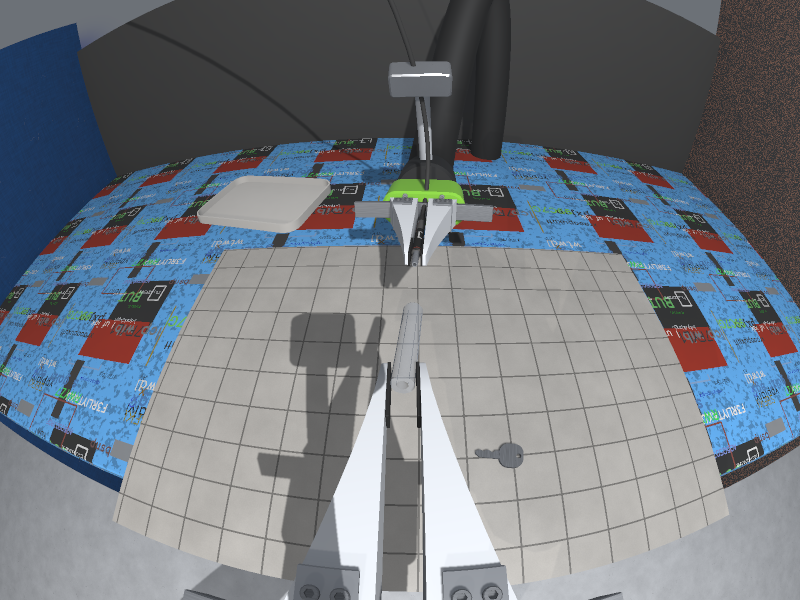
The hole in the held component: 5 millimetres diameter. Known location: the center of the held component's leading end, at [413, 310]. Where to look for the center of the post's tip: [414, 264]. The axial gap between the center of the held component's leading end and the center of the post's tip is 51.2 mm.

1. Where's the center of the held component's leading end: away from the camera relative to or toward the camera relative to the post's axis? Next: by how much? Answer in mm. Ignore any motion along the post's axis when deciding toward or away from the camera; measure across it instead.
0 mm

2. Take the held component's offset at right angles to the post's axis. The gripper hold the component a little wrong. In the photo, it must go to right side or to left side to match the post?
Left side

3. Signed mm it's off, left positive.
-3 mm

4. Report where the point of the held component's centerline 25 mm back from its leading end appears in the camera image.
[408, 341]

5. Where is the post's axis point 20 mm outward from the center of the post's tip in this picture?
[412, 279]

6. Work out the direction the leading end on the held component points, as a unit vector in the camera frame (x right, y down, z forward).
[0.11, -0.55, 0.83]

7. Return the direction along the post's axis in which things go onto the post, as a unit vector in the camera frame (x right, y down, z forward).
[0.11, -0.55, 0.83]

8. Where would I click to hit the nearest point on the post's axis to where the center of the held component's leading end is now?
[407, 310]

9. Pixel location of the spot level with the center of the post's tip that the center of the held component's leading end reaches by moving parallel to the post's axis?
[419, 264]
